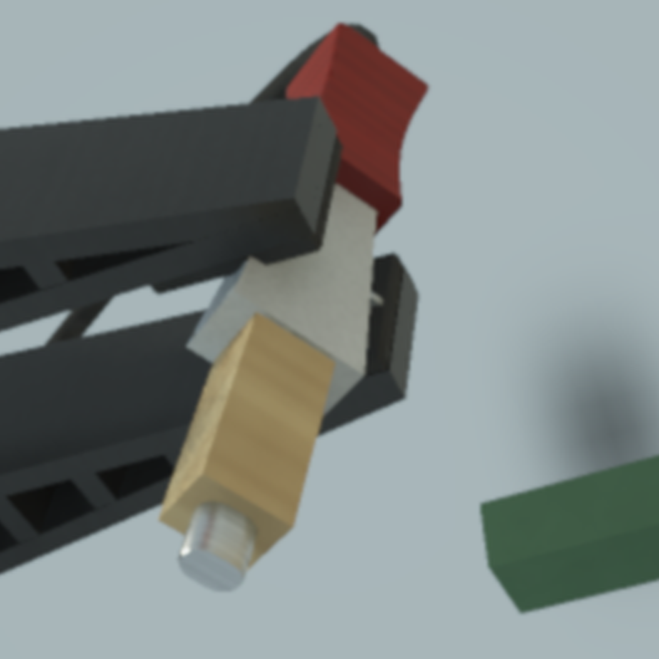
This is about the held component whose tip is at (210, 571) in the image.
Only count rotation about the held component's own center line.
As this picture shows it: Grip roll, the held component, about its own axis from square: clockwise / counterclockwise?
counterclockwise
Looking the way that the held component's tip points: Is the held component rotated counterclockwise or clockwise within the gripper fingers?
clockwise
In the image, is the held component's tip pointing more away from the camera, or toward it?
toward
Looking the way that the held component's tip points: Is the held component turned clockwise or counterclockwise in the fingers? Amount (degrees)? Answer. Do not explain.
clockwise, 32°
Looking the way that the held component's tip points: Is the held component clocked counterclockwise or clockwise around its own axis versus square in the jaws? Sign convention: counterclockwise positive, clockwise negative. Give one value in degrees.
-32
